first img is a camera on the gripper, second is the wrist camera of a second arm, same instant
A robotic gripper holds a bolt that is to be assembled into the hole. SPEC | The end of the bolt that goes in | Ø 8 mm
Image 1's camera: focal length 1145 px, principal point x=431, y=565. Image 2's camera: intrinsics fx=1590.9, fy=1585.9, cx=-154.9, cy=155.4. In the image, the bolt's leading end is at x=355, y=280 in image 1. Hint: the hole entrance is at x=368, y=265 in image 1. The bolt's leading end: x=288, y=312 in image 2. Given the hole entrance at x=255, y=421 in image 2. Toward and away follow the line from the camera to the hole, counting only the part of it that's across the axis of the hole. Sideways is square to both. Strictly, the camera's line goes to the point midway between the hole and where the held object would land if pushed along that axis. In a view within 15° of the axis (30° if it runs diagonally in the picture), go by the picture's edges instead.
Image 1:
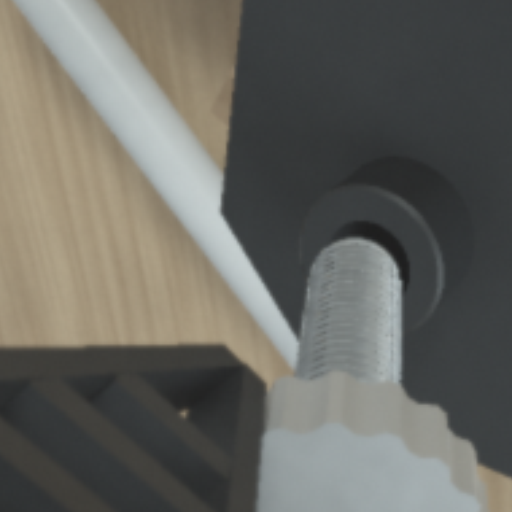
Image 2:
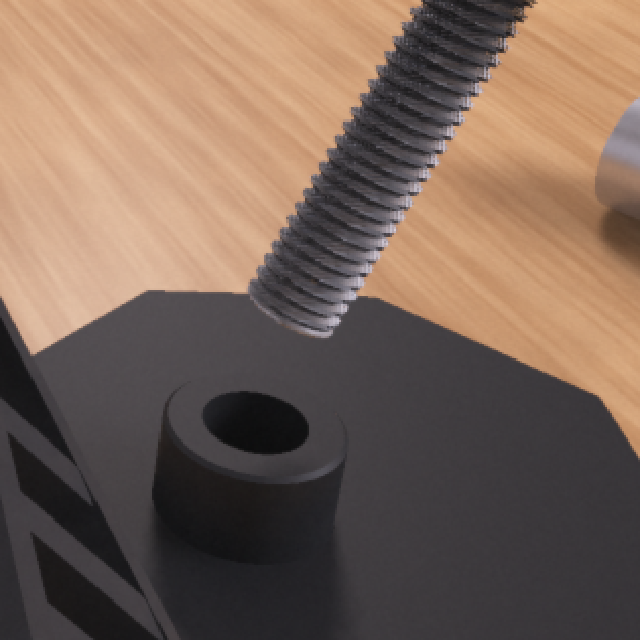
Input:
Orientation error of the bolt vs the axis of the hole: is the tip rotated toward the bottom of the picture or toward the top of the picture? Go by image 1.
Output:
up
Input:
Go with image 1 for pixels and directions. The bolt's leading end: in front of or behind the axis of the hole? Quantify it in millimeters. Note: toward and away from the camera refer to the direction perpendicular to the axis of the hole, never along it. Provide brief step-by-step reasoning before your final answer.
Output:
Image 1: tip at x=355, y=280, hole at x=368, y=265
Image 2: tip at x=288, y=312, hole at x=255, y=421
Let g be the gap along the axis, d the offset away from image 1's camera, and s the offset downward in image 1
s ≈ 0.2 mm
In image 1 it looks 1.7 mm out along the axis: 0.55 g + 0.83 d = 1.7
In image 2 it looks 9.3 mm out along the axis: 0.82 g - 0.56 d - 0.16 s = 9.3
Solving: g = 8.8 mm, d = -3.8 mm
So: in front, 3.8 mm
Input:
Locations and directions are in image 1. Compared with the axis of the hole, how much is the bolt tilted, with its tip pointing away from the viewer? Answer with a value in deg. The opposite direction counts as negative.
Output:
16
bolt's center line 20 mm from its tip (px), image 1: x=345, y=393
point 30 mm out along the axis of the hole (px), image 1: x=206, y=412
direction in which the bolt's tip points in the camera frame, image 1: [-0.02, -0.61, 0.79]
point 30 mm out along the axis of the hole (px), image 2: x=307, y=95
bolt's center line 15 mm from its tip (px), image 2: x=381, y=157
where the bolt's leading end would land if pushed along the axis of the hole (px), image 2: x=273, y=400
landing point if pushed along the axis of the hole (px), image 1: x=395, y=243
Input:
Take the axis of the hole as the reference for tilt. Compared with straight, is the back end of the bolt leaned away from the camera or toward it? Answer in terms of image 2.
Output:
Away from the camera
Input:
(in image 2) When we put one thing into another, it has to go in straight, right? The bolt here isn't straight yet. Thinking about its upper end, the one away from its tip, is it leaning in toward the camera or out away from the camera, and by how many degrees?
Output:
Out away from the camera, 11 degrees.
